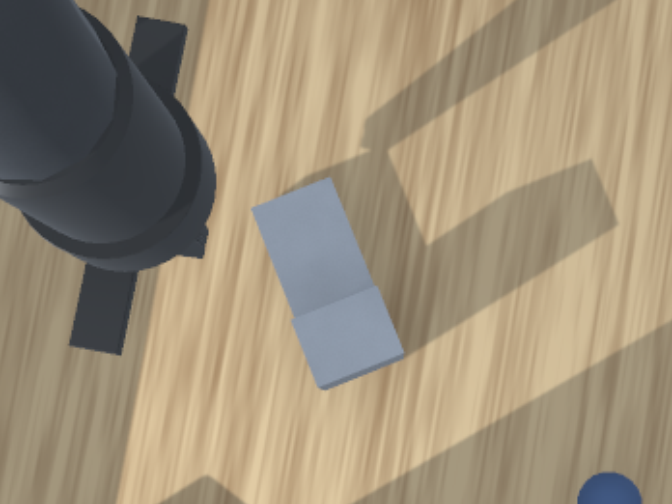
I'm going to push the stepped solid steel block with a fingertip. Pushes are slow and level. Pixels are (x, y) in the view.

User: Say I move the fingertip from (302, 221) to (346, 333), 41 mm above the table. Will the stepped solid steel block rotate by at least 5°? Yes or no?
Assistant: No
